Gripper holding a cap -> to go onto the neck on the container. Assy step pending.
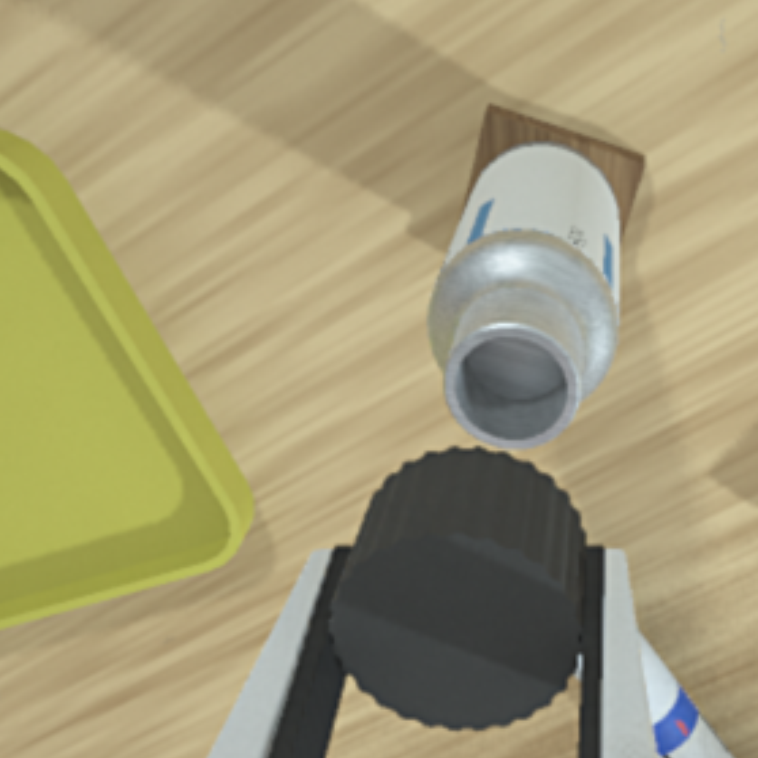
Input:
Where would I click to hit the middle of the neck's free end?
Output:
(511, 390)
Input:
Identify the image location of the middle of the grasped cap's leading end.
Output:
(475, 544)
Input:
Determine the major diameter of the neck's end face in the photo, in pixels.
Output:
139
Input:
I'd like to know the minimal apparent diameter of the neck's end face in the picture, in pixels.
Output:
125
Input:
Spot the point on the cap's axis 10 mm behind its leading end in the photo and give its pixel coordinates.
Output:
(464, 600)
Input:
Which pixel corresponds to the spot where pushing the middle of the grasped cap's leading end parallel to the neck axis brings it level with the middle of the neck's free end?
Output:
(506, 390)
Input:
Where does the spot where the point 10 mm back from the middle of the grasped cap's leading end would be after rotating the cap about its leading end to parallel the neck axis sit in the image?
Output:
(464, 600)
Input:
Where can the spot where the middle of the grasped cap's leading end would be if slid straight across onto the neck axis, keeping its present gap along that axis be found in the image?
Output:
(481, 544)
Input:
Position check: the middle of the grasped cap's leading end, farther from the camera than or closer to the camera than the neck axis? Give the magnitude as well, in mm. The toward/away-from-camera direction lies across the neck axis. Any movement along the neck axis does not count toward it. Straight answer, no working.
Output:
0 mm
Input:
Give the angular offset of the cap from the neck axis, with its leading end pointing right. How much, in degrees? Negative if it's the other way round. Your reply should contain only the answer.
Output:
0.0
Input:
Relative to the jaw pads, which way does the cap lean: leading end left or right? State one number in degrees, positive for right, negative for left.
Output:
0.0
